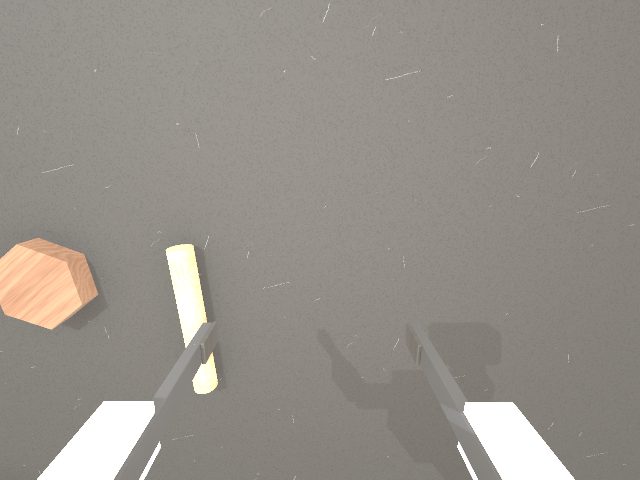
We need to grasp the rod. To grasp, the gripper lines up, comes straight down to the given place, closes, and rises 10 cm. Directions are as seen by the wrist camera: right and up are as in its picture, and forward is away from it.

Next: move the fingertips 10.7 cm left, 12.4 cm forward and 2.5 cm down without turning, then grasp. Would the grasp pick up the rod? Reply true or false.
true
